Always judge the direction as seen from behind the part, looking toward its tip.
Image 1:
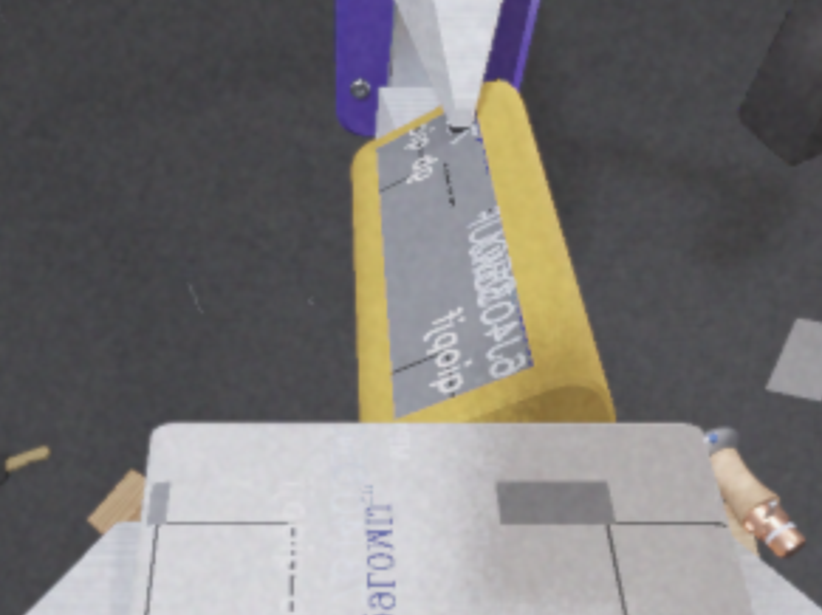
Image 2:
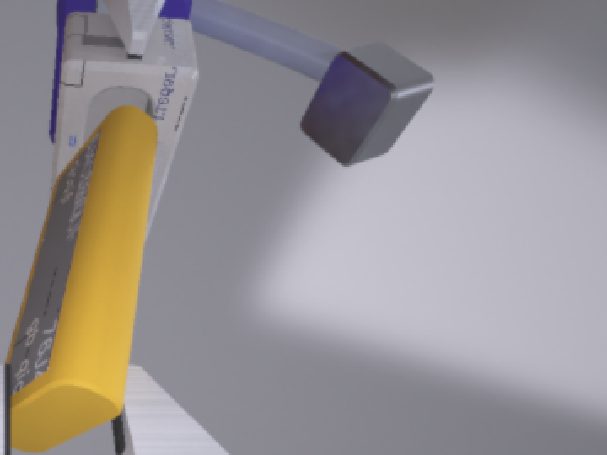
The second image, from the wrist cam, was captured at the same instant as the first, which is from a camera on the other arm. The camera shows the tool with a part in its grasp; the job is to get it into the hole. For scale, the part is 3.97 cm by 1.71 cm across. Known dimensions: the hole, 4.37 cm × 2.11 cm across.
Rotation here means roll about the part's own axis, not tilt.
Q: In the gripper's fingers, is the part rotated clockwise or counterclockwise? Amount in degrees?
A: clockwise, 29°
